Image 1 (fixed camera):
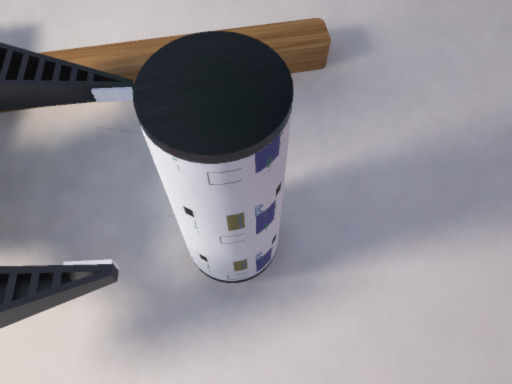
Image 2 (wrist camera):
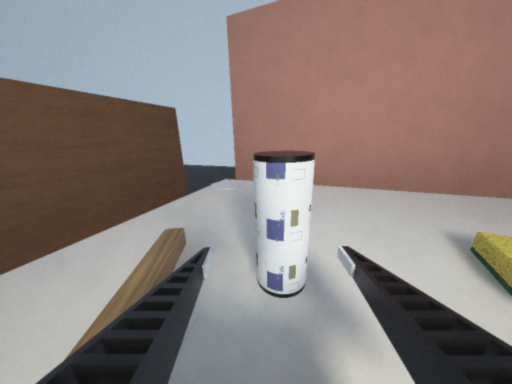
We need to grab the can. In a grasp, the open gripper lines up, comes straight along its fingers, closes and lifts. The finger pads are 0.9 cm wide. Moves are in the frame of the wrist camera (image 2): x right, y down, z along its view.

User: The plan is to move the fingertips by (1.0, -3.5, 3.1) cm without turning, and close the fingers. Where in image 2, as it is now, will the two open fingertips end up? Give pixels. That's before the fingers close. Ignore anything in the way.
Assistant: (232, 202) and (332, 200)

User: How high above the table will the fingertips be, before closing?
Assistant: 9.1 cm

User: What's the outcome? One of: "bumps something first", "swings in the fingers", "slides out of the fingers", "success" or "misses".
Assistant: success
